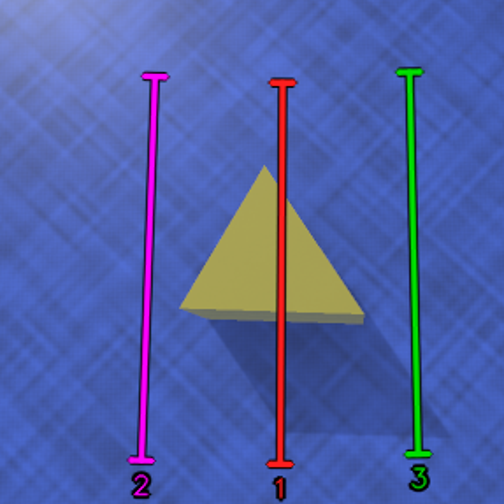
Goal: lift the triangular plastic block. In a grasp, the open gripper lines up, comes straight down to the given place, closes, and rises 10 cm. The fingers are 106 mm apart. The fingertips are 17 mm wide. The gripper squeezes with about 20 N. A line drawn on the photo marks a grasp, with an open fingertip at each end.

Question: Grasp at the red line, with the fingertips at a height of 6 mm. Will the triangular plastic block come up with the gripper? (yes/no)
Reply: yes
